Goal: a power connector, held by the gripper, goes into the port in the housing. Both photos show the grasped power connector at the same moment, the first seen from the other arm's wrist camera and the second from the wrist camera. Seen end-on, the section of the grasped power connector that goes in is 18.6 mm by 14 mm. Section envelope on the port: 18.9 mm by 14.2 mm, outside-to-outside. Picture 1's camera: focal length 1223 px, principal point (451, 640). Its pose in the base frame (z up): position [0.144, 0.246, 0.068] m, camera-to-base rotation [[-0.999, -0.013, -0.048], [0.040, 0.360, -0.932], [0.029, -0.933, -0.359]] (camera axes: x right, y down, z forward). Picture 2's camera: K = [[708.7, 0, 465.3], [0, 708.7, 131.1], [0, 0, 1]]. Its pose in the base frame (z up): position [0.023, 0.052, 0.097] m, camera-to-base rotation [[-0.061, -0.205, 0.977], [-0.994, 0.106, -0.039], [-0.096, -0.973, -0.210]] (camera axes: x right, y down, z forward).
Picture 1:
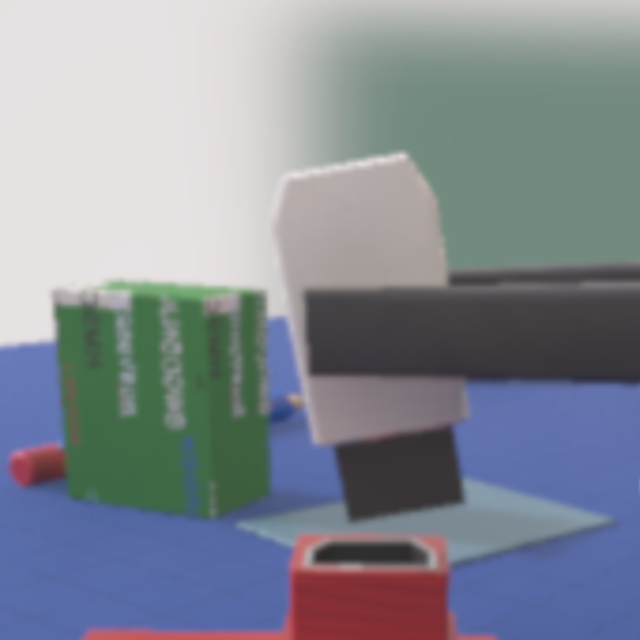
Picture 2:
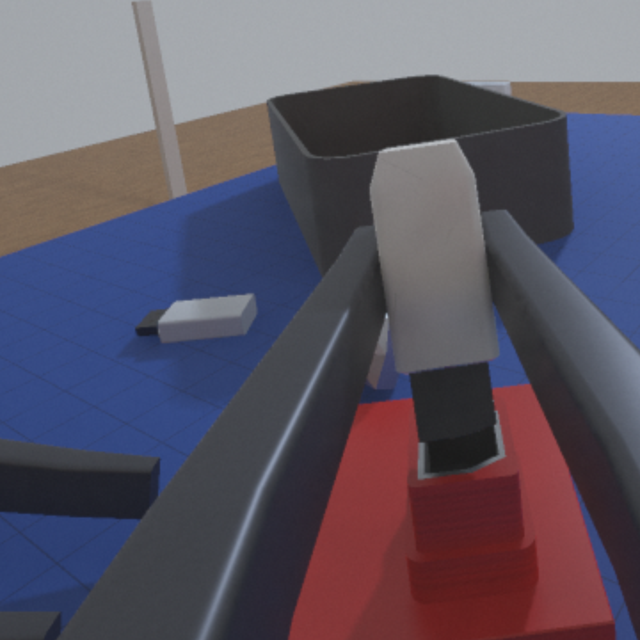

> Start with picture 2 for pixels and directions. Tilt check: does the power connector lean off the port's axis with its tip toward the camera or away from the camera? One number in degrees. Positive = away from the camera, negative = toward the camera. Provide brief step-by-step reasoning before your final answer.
If it were straight, the power connector would be seen about 56° from end-on
It's seen about 67° from end-on
Its upper end leans 67 - 56 = 11° away from the camera, so its tip points toward the camera
So: -11

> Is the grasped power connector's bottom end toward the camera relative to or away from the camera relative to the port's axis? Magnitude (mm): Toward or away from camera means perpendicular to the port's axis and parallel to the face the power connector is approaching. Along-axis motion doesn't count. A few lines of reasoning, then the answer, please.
Picture 2: tip at (457, 415), port at (459, 437)
Picture 1: tip at (407, 501), port at (370, 552)
Let g be the gap along the axis, d the offset away from picture 2's camera, and s the offset to the right in picture 2
s ≈ 0.0 mm
In picture 2 it looks 3.8 mm out along the axis: 0.82 g + 0.58 d = 3.8
In picture 1 it looks 5.8 mm across the axis (right is positive): -1.0 d = 5.8
Solving: g = 8.7 mm, d = -5.8 mm
So: Toward, 5.8 mm

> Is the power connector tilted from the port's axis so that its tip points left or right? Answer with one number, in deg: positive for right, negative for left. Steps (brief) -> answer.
Tip at (457, 415)
50 mm back along its center line: (419, 151)
If it were straight, that would be at (428, 157)
The difference has a component of 8.9 px left
At about 5.59 px/mm, that's 8.9 / 5.59 = 1.6 mm
Its upper end leans asin(1.6 / 50) = 2° that way, so its tip points right
So: 2
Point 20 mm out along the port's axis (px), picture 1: (371, 431)
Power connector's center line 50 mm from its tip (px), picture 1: (346, 174)
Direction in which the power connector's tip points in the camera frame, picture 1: [0.16, 0.90, 0.39]
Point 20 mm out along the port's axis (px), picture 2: (449, 345)
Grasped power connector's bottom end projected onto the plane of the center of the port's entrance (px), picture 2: (462, 456)
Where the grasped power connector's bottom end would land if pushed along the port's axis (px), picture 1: (406, 553)
